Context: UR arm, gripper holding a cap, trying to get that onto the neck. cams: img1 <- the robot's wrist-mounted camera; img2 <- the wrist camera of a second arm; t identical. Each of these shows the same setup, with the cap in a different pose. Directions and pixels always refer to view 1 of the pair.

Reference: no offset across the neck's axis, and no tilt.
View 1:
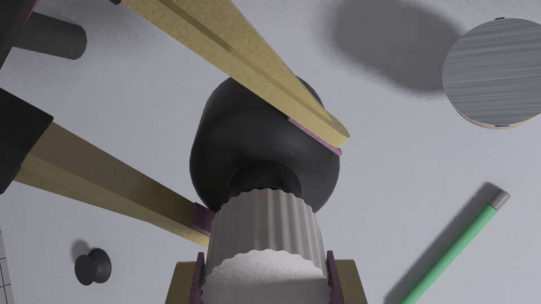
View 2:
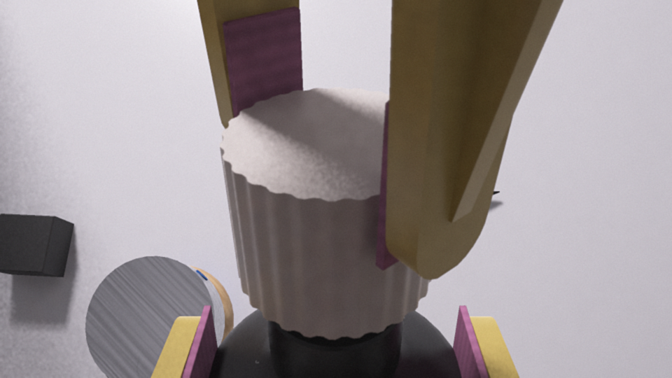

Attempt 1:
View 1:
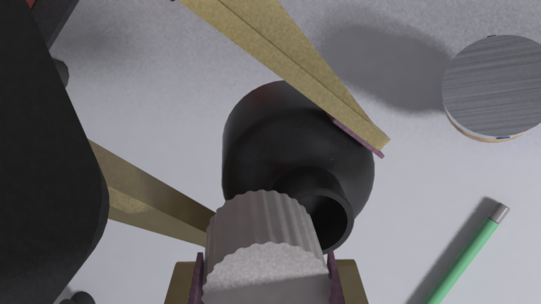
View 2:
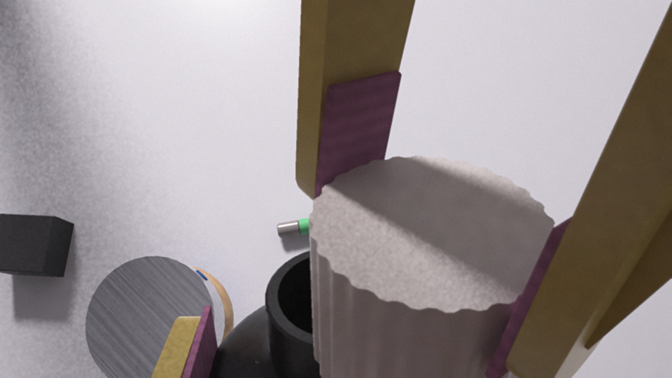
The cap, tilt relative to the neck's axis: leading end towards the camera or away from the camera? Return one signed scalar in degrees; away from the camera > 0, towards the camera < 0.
0
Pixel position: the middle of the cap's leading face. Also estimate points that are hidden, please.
(260, 236)
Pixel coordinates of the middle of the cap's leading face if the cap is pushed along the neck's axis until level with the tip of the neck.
(260, 236)

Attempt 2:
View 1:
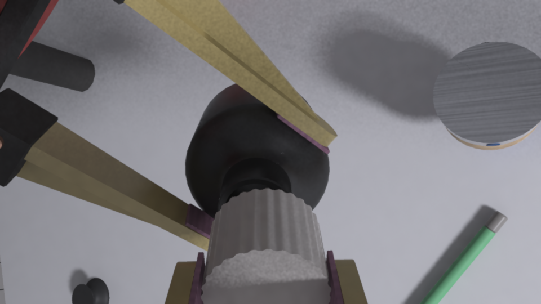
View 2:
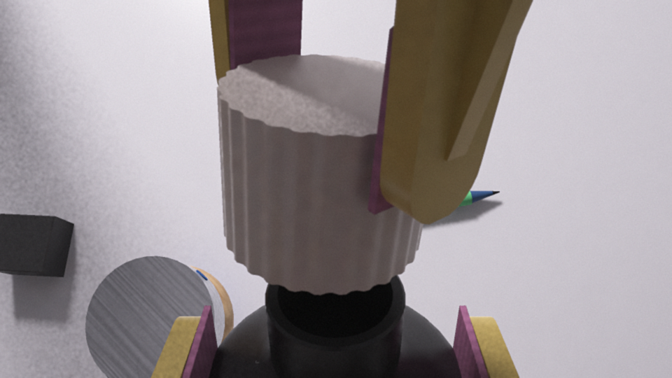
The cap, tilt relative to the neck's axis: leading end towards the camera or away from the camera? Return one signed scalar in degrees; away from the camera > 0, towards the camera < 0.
-6
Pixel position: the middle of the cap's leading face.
(265, 233)
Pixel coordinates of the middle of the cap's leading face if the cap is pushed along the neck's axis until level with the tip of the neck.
(265, 211)
